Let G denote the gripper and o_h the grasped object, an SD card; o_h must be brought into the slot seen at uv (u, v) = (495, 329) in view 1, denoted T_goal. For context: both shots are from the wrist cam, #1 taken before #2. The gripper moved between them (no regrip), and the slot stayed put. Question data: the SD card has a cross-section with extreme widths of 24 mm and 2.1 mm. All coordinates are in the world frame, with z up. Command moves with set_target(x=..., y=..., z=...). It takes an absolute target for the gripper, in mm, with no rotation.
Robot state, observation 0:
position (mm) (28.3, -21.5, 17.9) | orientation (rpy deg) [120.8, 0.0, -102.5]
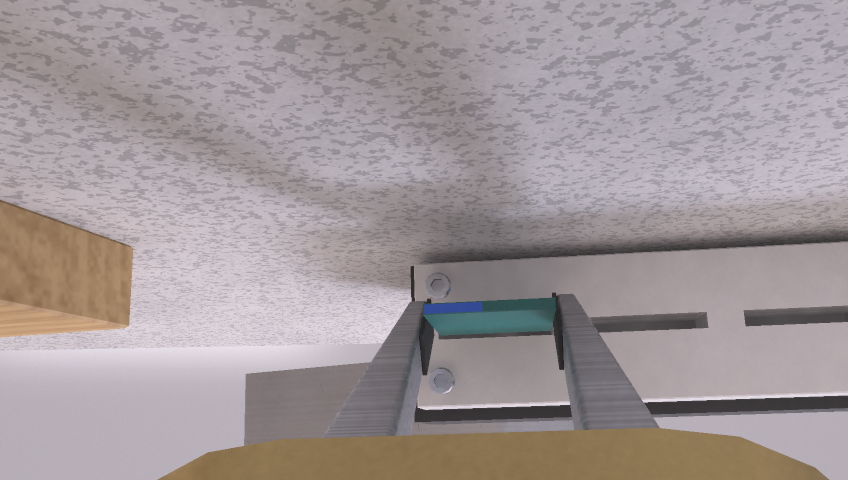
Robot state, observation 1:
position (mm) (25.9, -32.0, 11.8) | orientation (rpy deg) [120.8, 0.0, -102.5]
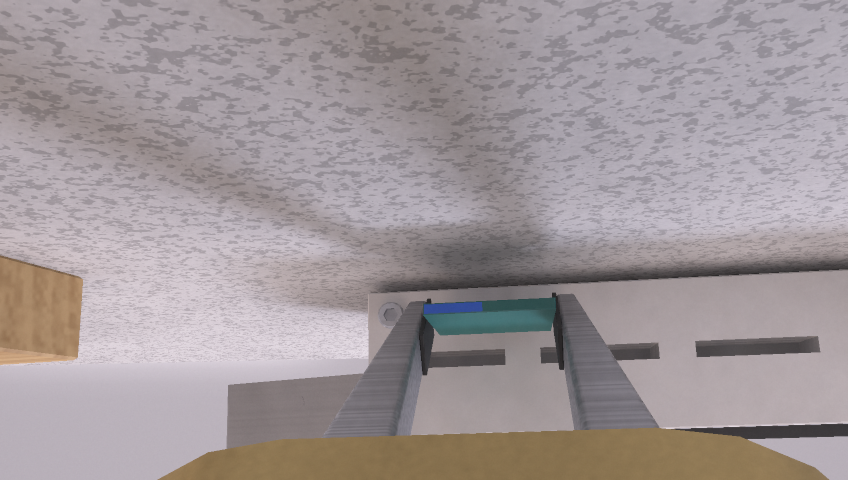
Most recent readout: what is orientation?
[120.8, 0.0, -102.5]
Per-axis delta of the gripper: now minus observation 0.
(-2.4, -10.5, -6.1)
